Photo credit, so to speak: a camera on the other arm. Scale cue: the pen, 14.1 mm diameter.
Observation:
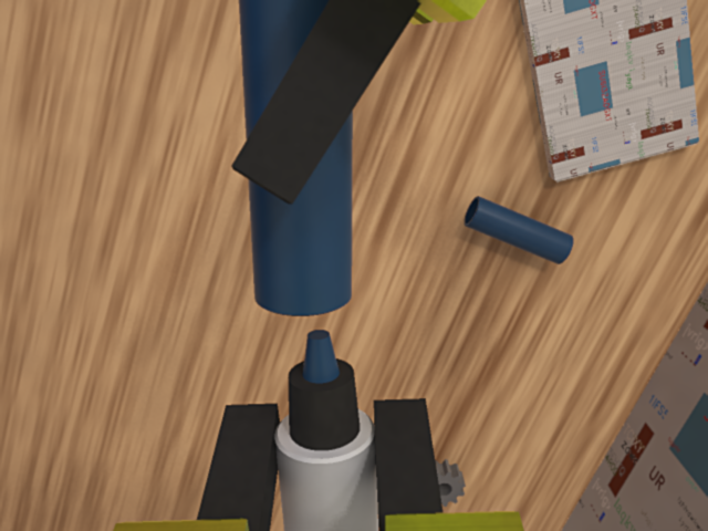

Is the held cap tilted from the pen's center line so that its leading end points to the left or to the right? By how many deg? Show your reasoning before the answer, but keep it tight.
Leading end at (303, 296)
30 mm back along its center line: (299, 128)
If it were straight, that would be at (290, 128)
The difference has a component of 8.5 px to the right
At about 6.11 px/mm, that's 8.5 / 6.11 = 1.4 mm
Its back end leans asin(1.4 / 30) = 3° that way, so its leading end points to the left
Answer: 3° left
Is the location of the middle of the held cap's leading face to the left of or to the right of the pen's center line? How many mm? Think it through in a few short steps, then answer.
Leading end at (303, 296), pen at (318, 334)
Gap along the axis ≈ 8.0 mm
Pushed straight on, it lands at (306, 336)
Its miss has a component of 12.1 px to the left
Scale that way ≈ 5.41 px/mm
Offset = 12.1 / 5.41 = 2.2 mm
Answer: 2.2 mm left
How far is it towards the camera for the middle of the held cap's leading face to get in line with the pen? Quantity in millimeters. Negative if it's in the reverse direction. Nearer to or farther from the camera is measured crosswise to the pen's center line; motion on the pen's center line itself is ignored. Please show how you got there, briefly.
Leading end at (303, 296), pen at (318, 334)
Gap along the axis ≈ 8.0 mm
Pushed straight on, it lands at (306, 336)
Its miss has a component of 1.0 px nearer to the camera
Scale that way ≈ 2.45 px/mm
Offset = 1.0 / 2.45 = 0.4 mm
Answer: -0.4
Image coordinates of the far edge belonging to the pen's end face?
(318, 329)
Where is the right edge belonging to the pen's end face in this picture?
(329, 333)
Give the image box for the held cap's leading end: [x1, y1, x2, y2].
[254, 278, 351, 317]
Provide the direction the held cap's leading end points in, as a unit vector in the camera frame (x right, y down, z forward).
[0.00, 0.94, 0.34]
